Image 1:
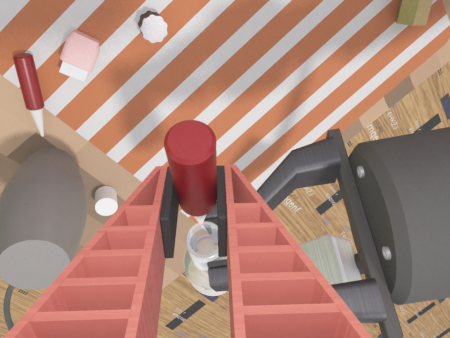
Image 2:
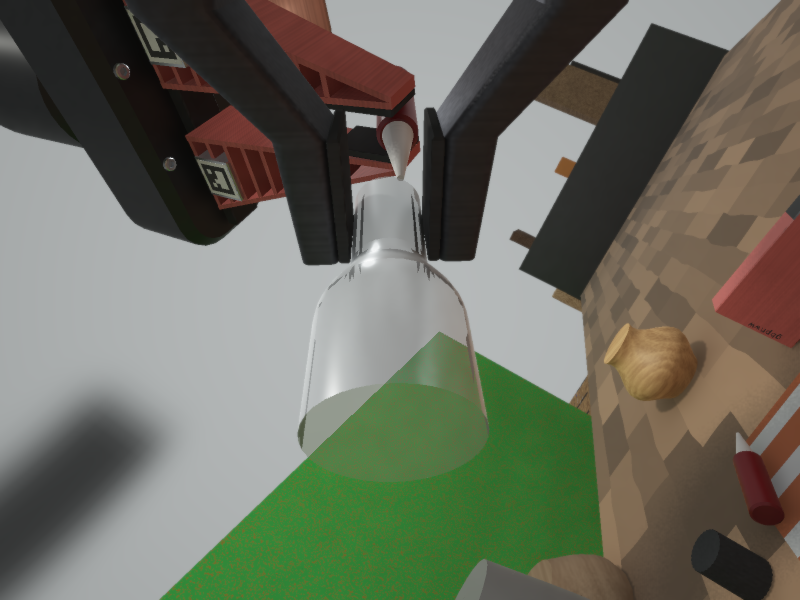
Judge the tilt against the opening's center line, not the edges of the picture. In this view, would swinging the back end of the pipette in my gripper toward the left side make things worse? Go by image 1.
No

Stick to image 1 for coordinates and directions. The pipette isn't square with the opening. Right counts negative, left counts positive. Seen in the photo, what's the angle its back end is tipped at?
-2°

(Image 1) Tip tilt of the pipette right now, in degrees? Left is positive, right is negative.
+2°

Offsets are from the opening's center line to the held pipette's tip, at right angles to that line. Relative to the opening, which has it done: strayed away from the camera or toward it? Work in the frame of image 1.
away

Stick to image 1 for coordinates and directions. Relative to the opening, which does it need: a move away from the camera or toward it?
toward

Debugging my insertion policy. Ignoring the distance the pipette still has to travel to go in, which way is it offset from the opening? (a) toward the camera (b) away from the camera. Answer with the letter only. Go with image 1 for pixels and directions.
b
